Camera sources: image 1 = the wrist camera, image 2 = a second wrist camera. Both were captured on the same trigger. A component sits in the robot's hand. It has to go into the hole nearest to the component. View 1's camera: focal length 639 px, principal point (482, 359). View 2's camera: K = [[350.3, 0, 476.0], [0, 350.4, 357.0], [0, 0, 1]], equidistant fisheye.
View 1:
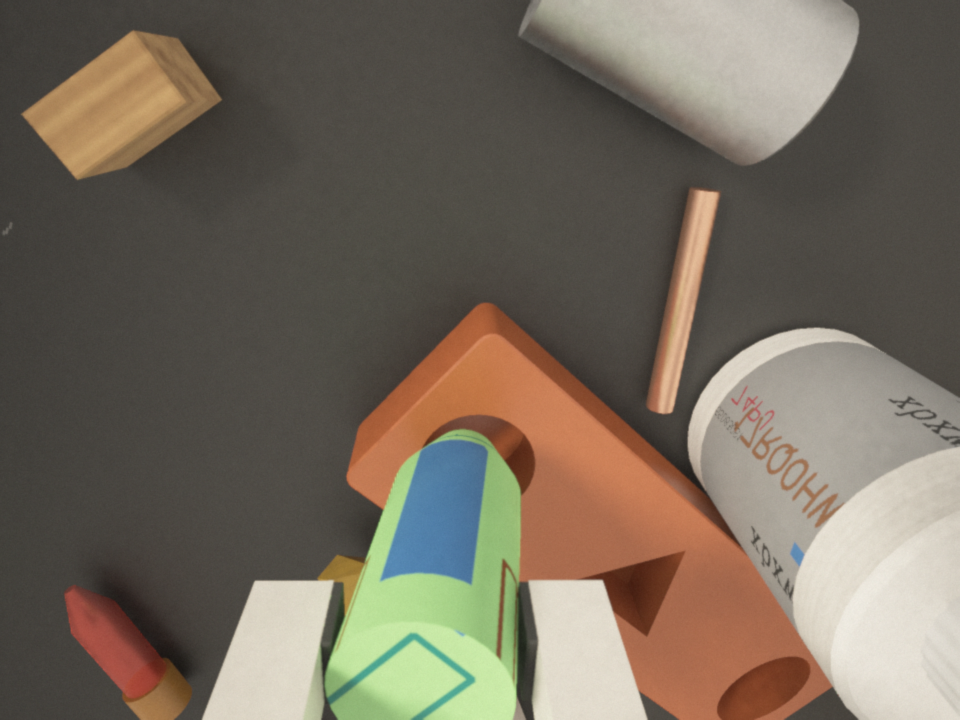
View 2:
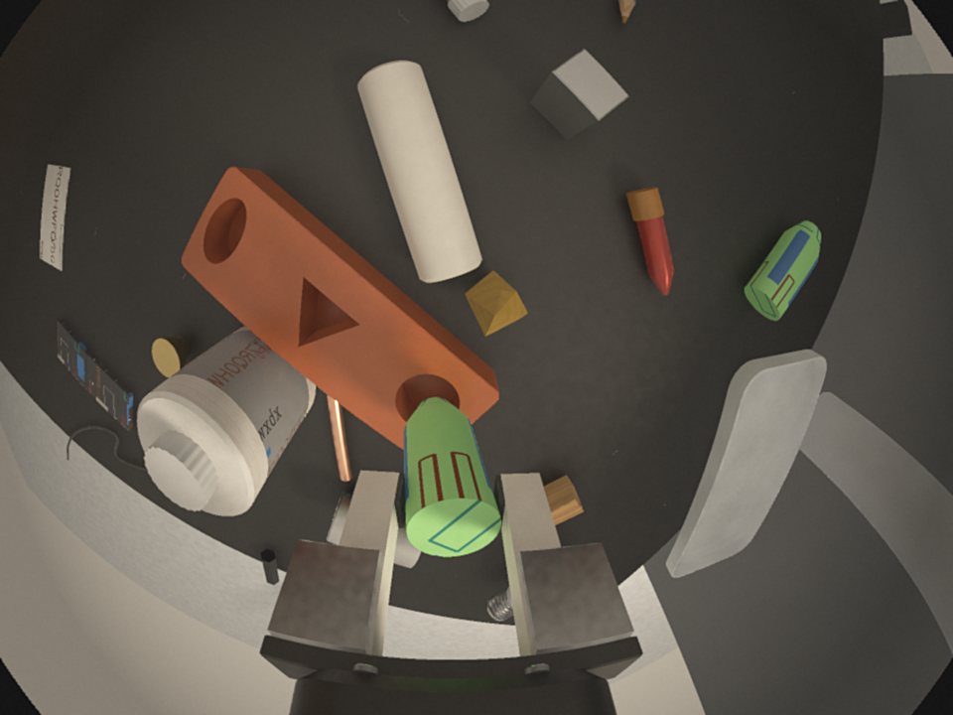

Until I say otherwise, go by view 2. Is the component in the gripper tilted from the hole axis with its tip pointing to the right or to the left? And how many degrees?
left, 7 deg
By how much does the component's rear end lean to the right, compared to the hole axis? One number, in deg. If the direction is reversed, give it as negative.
+7
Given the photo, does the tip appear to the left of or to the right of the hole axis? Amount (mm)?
right, 4 mm
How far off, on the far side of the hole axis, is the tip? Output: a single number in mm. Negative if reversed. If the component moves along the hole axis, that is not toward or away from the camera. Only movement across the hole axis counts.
+3
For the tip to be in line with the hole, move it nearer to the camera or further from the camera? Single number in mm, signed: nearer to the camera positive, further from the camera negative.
+3
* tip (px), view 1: (464, 458)
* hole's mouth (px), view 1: (476, 466)
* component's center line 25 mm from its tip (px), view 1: (453, 516)
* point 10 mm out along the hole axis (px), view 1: (478, 488)
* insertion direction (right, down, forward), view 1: [-0.06, -0.39, 0.92]
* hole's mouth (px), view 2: (427, 403)
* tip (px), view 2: (434, 412)
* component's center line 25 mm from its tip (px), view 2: (439, 444)
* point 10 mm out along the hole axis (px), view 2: (426, 414)
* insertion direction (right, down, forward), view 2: [-0.06, -0.39, 0.92]
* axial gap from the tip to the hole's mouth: 2 mm
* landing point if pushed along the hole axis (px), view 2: (435, 410)
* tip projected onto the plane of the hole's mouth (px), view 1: (463, 454)
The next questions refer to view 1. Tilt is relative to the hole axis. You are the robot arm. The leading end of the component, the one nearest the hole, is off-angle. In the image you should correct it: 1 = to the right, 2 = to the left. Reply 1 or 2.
2
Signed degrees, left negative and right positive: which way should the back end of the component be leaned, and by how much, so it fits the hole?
+7°
